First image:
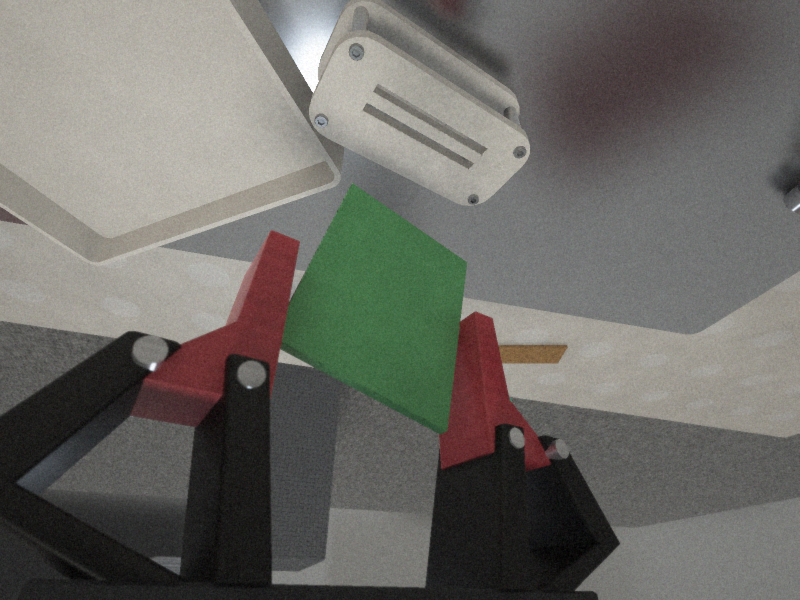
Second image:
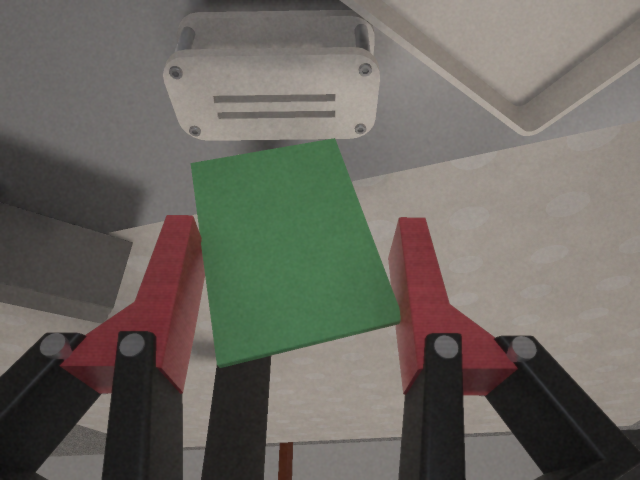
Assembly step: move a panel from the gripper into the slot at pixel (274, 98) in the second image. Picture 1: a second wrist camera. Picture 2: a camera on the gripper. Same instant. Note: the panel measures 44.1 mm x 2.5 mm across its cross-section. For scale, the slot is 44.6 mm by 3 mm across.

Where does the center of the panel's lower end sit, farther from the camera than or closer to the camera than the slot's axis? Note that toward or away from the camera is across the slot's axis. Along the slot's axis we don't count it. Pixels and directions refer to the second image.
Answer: closer
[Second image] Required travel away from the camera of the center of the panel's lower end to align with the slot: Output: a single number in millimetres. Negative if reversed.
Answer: 7.6
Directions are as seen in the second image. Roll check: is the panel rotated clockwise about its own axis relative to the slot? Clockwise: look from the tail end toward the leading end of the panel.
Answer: yes
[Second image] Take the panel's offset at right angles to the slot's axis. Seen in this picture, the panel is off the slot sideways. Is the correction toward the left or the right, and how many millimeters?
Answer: Toward the right, 1.5 mm
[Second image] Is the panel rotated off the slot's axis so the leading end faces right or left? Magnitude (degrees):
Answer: left, 14.6°
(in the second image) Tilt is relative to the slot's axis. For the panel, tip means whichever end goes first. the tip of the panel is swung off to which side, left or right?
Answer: left
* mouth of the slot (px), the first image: [421, 138]
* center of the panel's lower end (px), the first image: [410, 226]
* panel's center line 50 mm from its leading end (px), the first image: [374, 349]
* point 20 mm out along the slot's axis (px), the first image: [422, 175]
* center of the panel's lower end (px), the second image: [264, 152]
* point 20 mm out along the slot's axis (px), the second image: [271, 136]
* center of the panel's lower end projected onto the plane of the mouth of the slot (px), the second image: [272, 80]
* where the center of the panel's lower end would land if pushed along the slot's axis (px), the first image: [409, 154]
